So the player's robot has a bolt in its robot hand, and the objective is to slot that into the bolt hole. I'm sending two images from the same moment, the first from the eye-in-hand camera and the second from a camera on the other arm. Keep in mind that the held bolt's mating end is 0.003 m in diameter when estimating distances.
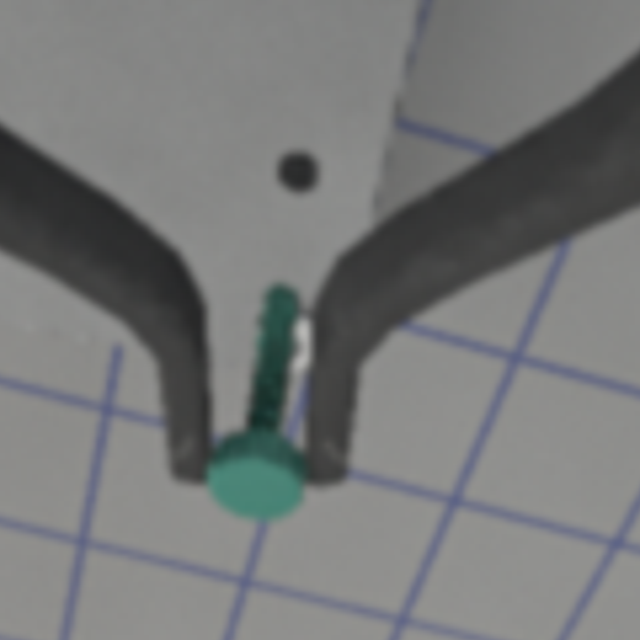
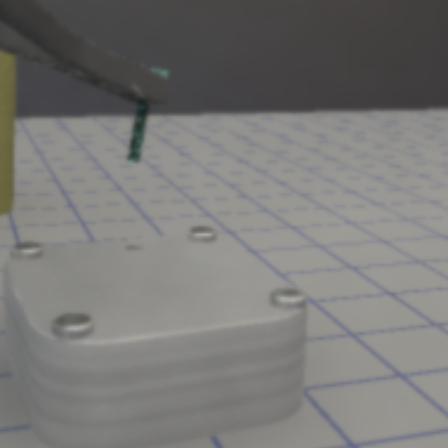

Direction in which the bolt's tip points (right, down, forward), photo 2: [-0.20, 0.97, 0.12]
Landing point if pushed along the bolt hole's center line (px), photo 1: (299, 170)
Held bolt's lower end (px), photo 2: (133, 161)
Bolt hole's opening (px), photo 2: (133, 247)
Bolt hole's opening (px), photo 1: (298, 172)
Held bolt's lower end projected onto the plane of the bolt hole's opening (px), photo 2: (133, 247)
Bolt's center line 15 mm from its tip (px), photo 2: (146, 88)
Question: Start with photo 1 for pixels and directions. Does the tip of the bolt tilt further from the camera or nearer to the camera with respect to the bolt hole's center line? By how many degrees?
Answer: Nearer, 11 degrees
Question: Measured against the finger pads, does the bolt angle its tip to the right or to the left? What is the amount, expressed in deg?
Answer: Right, 6 degrees
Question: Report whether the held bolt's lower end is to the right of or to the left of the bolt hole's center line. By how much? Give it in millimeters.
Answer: 0.0 mm
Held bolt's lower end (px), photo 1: (282, 296)
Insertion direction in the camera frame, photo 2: [-0.03, 0.98, 0.21]
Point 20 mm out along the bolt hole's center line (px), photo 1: (279, 312)
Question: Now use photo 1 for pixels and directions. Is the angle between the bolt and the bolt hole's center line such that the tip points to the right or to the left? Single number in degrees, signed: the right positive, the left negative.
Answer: 0
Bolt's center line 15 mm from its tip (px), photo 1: (261, 446)
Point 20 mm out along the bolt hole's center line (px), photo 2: (134, 153)
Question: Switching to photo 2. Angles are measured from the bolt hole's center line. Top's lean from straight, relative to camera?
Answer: 3° away from the camera.
